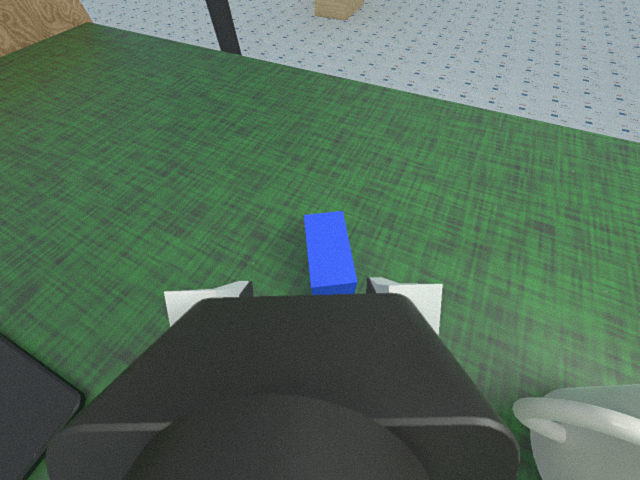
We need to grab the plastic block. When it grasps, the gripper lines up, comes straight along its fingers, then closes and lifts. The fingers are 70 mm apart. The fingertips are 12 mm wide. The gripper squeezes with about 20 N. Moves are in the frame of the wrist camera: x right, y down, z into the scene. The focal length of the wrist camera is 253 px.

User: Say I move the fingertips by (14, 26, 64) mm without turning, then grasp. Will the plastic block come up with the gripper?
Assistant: No.
